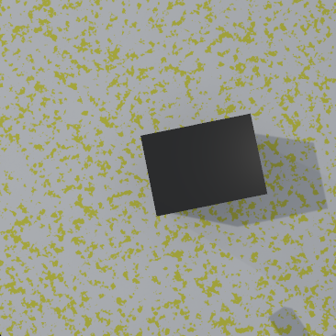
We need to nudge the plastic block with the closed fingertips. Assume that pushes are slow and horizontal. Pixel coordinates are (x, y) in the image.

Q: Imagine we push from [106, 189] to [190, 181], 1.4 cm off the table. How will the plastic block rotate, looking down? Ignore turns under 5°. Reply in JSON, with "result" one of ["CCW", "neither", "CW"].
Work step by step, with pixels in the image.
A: In the image, it goes mostly right.
The center of mass is at [200, 168].
The push's line passes below the center of mass.
Pushing right, below the center of mass, turns it counterclockwise.
Answer: {"result": "CCW"}
